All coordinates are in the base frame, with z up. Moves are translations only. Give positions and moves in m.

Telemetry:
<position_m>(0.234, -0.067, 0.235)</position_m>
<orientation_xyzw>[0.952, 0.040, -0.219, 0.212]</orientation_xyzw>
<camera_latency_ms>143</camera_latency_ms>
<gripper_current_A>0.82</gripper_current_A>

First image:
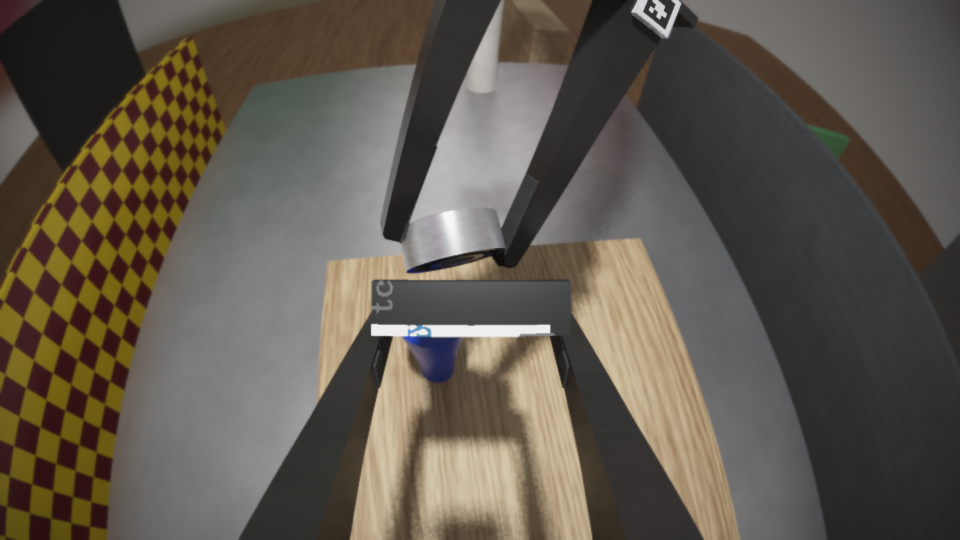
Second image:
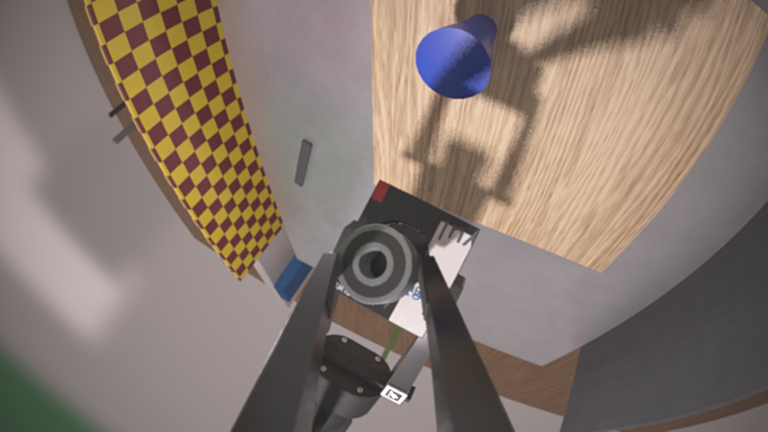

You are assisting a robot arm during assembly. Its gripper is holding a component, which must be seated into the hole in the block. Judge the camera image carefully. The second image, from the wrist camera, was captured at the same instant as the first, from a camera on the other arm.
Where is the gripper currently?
(0.234, -0.067, 0.235)
